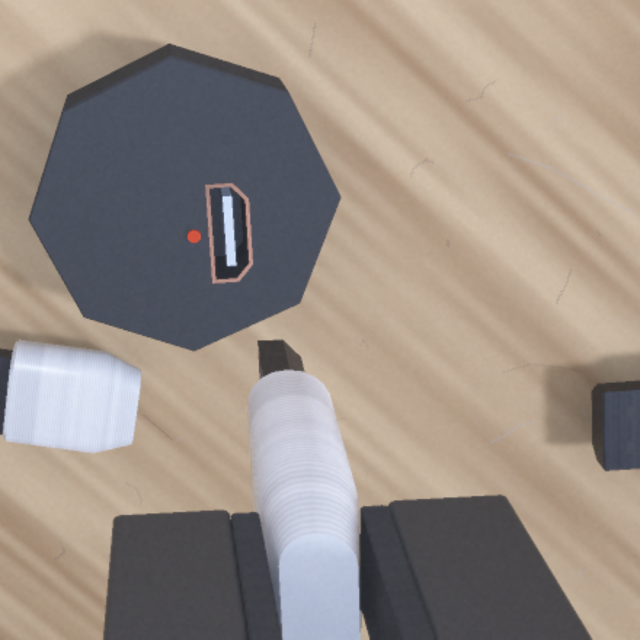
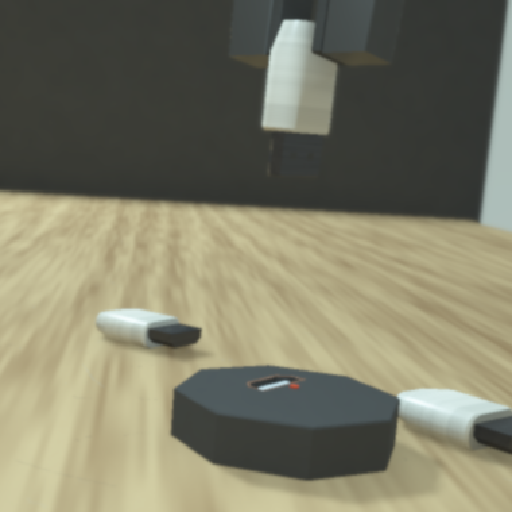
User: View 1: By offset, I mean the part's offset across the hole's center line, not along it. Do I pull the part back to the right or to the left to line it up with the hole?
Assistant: left
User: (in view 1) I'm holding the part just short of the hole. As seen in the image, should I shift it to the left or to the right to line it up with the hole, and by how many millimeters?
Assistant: To the left, 1.2 mm
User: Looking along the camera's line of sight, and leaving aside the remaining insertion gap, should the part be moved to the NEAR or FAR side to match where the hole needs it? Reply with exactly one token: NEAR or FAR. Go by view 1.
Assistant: NEAR
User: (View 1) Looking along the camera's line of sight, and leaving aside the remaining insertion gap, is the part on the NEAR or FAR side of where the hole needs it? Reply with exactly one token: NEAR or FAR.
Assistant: FAR
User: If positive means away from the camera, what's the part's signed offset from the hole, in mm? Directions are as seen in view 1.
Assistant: +2.3 mm
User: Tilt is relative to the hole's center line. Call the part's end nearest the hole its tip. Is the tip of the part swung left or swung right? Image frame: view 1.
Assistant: It's swung right.
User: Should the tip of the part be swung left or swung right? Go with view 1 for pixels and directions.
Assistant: It should be swung left.
